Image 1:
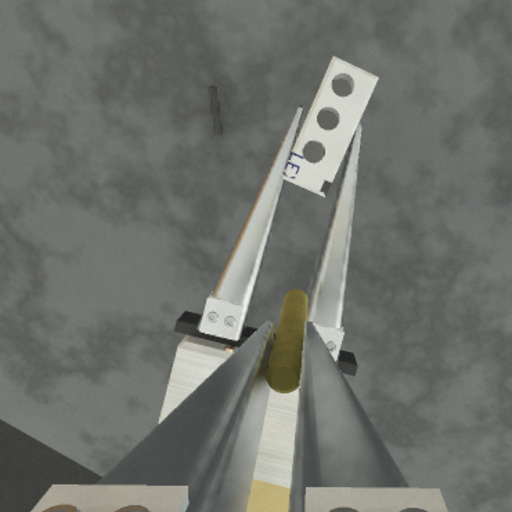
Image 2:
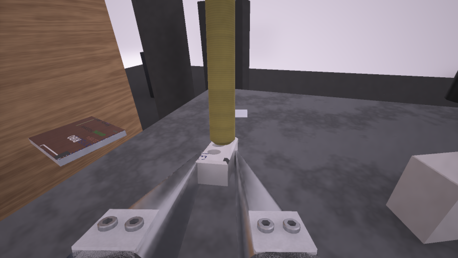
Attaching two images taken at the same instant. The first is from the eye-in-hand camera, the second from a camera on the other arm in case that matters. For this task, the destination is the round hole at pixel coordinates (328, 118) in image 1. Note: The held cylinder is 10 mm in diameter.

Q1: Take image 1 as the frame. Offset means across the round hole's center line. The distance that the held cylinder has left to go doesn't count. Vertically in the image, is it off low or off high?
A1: Low

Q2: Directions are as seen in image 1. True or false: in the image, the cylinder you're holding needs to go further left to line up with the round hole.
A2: False

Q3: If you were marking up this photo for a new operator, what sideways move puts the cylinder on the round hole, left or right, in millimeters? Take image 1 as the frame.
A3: Right, 14 mm
